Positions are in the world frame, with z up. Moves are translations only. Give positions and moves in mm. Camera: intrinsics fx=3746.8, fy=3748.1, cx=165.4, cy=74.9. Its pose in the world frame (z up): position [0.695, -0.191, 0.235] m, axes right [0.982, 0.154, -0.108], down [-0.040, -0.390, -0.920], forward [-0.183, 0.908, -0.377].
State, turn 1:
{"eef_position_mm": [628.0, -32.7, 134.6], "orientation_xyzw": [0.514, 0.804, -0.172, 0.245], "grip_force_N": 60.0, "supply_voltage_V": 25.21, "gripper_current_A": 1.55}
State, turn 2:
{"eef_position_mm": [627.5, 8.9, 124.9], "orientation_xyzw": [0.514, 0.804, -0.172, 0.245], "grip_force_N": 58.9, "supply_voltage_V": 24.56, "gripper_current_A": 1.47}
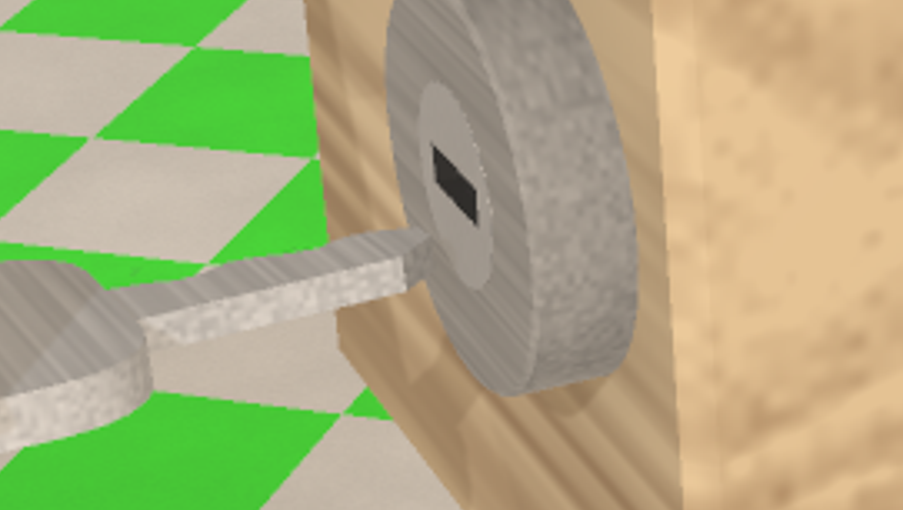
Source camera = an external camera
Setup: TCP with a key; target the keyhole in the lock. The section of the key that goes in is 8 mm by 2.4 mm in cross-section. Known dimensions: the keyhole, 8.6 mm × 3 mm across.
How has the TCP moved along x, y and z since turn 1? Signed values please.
[-0.5, 41.6, -9.7]
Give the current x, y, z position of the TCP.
[627.5, 8.9, 124.9]
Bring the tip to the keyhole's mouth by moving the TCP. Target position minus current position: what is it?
[2.1, 1.3, 3.9]
